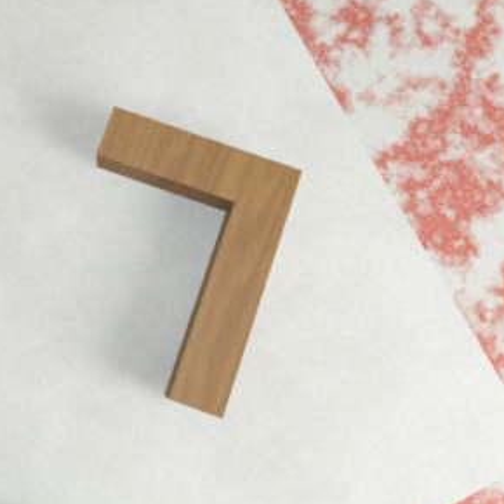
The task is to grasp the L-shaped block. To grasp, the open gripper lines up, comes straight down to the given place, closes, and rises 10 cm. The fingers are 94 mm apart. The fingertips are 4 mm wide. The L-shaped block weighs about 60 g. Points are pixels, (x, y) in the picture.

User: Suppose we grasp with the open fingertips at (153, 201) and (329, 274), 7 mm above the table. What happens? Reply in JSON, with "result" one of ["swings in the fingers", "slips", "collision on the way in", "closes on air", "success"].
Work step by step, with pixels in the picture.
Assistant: Way in: clear.
The fingers overlap it by 13 mm from their tips.
Width at the pads: 26 mm
Once gripped, the pads press on it head-on.
Weight: about 60 g
Center of mass: (209, 238), 18 mm horizontally from the middle of where it's gripped
The pads can hold that.
Answer: {"result": "success"}
